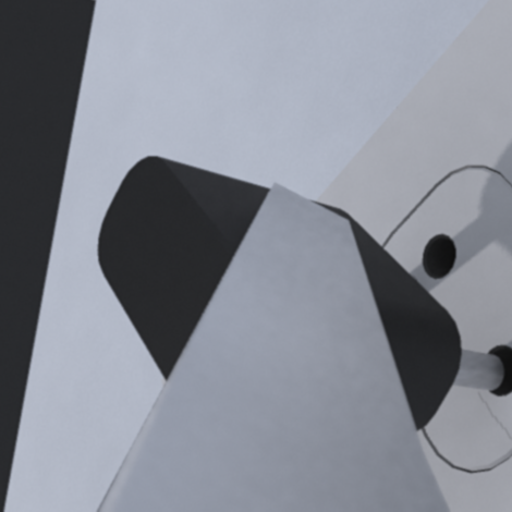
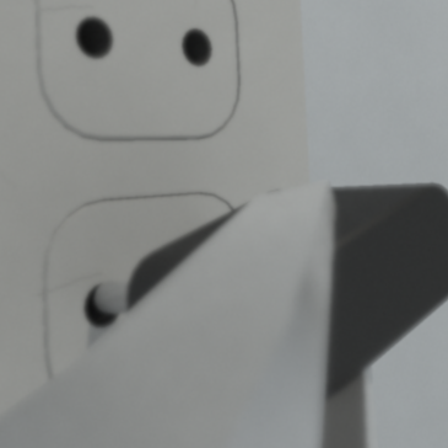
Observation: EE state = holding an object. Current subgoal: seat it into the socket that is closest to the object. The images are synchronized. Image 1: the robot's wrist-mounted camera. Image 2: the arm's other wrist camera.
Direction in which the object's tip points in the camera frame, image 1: [0.72, 0.28, 0.64]
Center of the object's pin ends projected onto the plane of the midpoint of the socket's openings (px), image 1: [449, 329]
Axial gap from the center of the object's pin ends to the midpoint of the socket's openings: 0 mm
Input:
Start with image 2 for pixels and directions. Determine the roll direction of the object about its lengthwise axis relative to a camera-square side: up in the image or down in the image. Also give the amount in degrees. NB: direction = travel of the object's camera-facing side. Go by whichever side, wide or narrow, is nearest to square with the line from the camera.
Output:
Down, 26°
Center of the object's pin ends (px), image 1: [448, 328]
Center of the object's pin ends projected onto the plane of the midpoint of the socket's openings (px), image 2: [157, 268]
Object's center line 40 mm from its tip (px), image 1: [203, 279]
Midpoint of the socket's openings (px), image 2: [157, 295]
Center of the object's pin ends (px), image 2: [158, 268]
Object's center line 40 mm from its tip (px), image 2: [362, 276]
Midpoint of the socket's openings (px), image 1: [468, 310]
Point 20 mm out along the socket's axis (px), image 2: [250, 301]
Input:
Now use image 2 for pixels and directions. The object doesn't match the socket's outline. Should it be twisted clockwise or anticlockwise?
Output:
clockwise
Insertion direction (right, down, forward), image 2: [-0.79, 0.09, 0.60]
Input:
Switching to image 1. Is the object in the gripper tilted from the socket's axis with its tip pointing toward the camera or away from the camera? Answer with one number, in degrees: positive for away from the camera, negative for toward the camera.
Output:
0
